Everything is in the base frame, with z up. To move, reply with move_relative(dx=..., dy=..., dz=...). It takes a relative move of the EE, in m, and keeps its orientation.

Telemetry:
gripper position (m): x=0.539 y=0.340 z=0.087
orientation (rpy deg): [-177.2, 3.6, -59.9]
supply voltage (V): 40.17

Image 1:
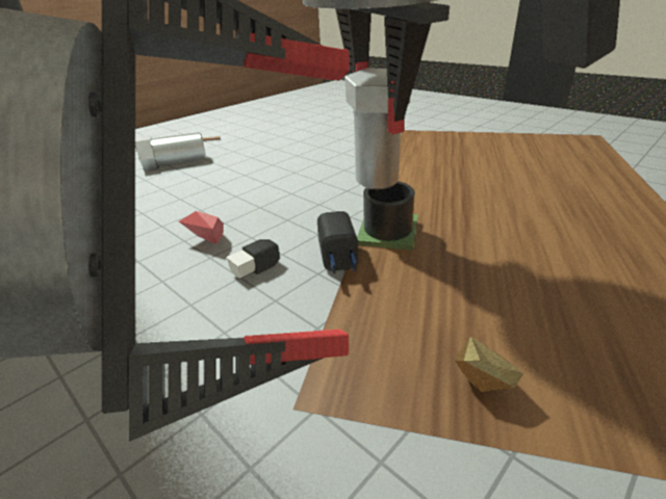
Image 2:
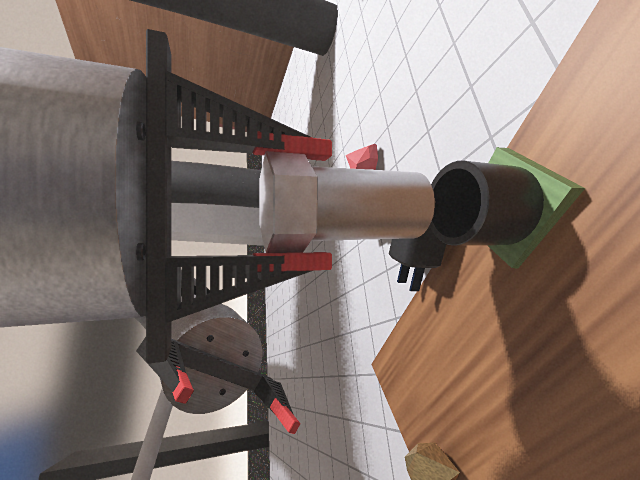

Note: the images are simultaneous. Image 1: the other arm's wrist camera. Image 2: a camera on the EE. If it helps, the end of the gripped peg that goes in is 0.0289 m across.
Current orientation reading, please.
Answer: [-177.2, 3.6, -59.9]
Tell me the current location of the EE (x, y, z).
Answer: x=0.539 y=0.340 z=0.087
